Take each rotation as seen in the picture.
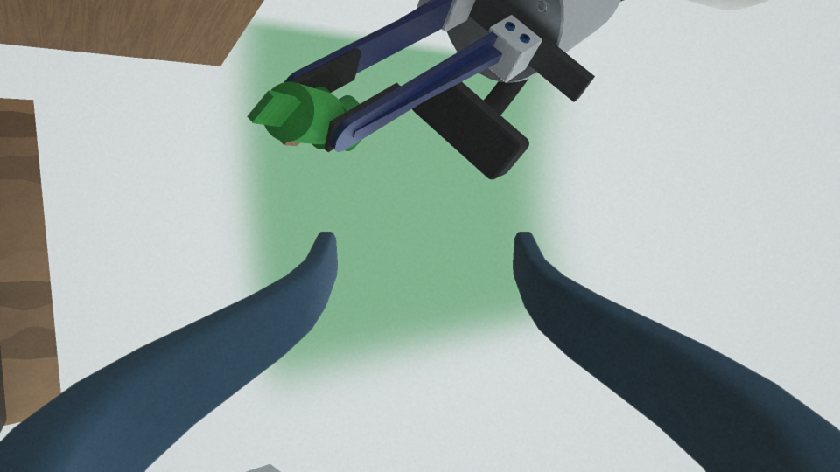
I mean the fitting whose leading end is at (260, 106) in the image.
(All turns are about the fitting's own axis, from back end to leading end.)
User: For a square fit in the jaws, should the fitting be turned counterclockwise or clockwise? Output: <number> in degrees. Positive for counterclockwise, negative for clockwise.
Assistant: 6
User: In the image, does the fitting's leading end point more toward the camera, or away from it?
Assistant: Toward
